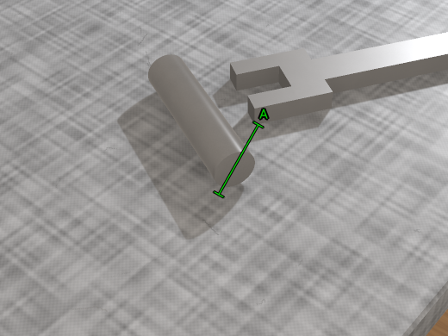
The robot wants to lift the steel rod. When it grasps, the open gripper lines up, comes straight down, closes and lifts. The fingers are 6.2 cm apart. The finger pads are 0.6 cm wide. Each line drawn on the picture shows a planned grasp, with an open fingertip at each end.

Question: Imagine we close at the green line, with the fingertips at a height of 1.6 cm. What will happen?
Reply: It slips out as the fingers close.
